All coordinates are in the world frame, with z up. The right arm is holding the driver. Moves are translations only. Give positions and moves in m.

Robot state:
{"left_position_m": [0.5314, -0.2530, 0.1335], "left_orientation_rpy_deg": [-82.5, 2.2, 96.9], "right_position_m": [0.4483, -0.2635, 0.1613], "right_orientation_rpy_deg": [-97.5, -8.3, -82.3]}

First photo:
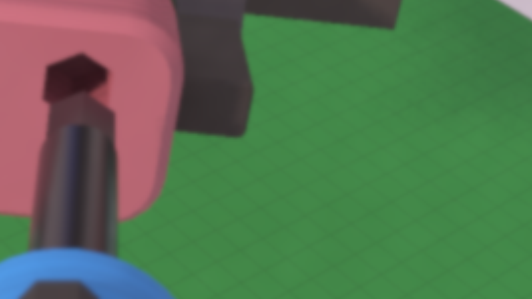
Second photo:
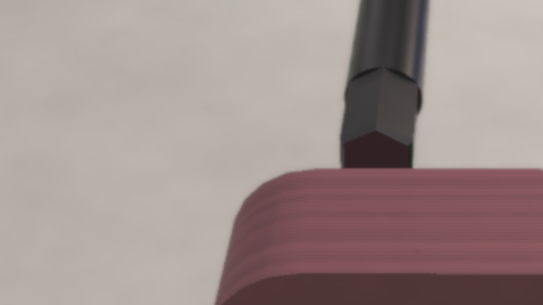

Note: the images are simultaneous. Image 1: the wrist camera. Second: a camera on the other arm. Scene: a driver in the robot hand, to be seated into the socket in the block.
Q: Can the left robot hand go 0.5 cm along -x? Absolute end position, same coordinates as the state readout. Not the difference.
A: [0.5264, -0.2530, 0.1335]
